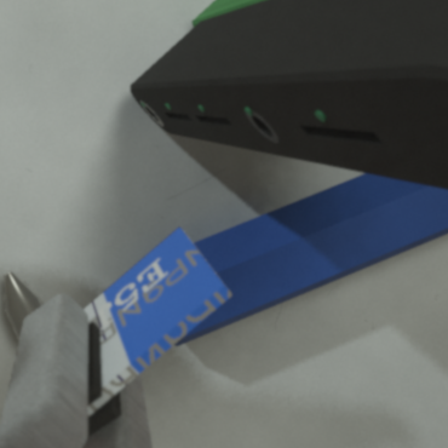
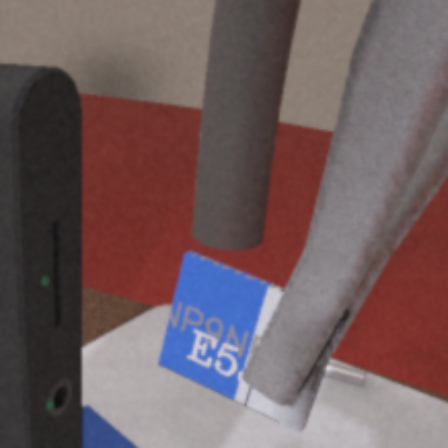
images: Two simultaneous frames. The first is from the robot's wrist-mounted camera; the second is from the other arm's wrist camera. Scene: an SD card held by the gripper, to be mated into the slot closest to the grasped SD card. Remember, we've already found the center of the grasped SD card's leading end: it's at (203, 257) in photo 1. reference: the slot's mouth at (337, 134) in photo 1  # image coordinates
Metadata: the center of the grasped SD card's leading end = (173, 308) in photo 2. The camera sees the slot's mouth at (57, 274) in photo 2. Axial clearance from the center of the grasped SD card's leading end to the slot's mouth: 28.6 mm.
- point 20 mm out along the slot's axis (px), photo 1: (244, 220)
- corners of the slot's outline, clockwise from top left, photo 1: (298, 125), (373, 132), (384, 145), (307, 136)
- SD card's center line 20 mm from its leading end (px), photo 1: (107, 338)
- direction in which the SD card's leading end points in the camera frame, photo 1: [0.75, -0.66, -0.09]
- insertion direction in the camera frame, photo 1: [0.74, -0.67, 0.03]
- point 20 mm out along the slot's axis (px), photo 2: (136, 297)
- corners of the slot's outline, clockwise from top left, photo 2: (52, 222), (60, 218), (62, 323), (54, 327)
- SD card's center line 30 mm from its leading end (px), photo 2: (312, 371)
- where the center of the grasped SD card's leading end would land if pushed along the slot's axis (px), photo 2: (57, 274)
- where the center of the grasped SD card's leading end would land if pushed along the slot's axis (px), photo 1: (337, 134)
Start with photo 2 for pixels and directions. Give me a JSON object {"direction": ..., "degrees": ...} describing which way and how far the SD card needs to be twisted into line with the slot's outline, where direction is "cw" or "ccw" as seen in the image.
{"direction": "ccw", "degrees": 7}
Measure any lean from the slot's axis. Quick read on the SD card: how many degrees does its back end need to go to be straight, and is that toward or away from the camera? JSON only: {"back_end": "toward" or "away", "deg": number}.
{"back_end": "toward", "deg": 4}
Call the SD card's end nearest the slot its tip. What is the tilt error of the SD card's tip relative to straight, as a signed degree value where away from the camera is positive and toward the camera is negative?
-4°
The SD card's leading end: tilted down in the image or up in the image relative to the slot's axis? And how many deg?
up, 6°
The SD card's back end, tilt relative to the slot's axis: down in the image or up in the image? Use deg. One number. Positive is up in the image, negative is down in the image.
-6
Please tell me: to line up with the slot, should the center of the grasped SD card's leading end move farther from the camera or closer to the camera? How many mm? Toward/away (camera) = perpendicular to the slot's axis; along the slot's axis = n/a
farther, 0.1 mm
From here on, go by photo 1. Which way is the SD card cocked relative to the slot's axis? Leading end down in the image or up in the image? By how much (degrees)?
down, 2°
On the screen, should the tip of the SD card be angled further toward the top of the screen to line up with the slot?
Yes
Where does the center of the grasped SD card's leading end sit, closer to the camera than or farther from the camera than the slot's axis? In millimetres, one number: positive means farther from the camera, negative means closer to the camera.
0.0
